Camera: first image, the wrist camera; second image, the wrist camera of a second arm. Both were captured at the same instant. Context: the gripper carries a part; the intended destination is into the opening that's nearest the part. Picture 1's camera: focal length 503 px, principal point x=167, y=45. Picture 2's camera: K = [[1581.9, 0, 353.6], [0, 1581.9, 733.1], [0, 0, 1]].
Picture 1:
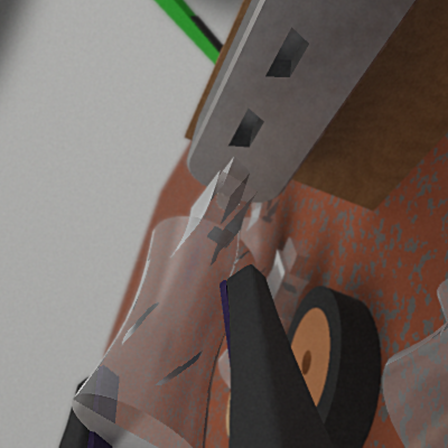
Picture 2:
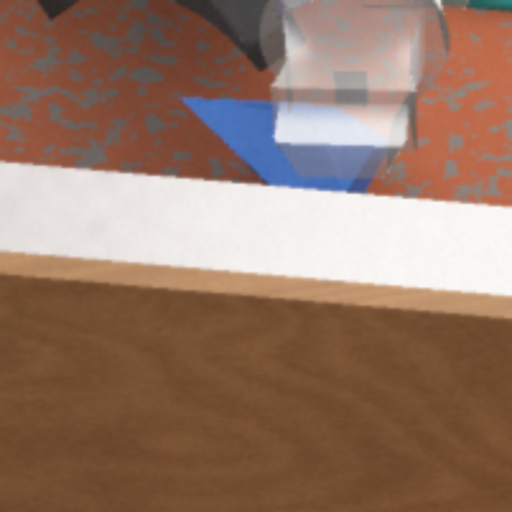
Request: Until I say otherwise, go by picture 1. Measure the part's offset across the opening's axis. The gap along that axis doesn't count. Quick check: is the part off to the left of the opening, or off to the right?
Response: It's off to the left.
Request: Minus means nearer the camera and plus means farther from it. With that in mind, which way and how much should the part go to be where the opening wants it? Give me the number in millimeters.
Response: +2 mm
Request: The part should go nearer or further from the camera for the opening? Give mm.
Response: Further, 2 mm.
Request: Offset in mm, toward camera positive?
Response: 2 mm
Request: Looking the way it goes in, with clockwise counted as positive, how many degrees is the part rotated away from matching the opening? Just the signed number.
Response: +5
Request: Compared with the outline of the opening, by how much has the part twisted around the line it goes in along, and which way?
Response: Clockwise, 5°.
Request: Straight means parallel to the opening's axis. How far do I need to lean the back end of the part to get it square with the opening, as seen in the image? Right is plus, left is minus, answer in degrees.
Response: 7°
